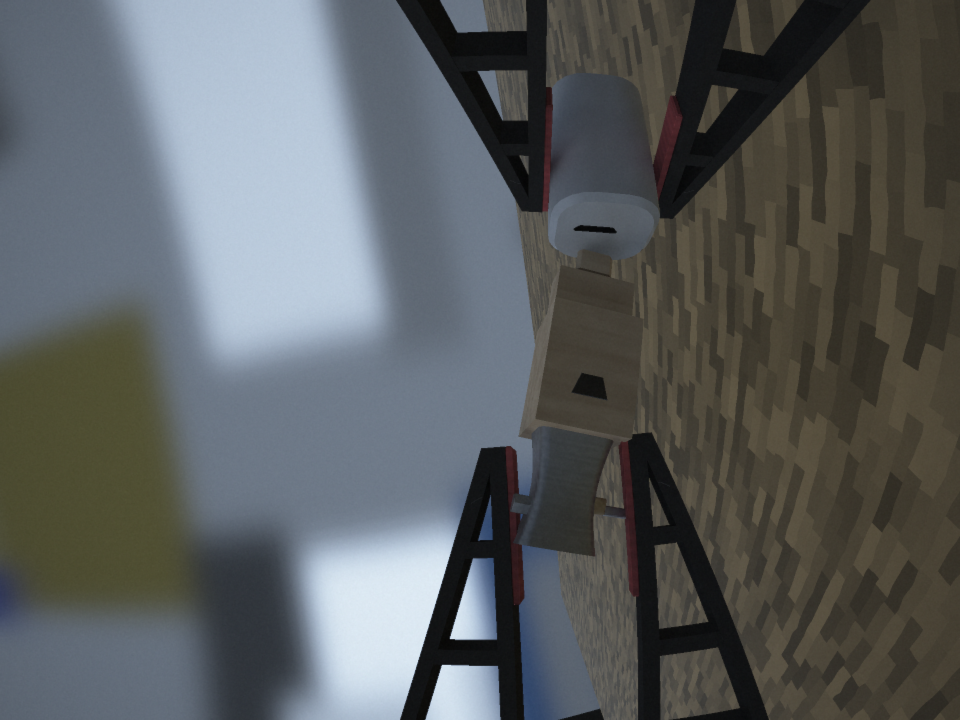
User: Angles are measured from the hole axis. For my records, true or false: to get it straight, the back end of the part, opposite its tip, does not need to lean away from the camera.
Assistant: False
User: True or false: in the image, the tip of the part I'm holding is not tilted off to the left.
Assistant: True
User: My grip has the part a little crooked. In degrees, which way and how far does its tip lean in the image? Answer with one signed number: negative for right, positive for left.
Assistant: -7°
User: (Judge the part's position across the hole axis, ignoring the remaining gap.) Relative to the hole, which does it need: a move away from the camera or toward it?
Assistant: toward
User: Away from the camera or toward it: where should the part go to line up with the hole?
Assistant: Toward it
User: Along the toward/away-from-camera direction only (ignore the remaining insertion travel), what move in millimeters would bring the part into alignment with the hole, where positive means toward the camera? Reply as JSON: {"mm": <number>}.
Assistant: {"mm": 8.7}
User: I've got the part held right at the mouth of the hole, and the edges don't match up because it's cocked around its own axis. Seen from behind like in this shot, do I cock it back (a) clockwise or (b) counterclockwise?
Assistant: b
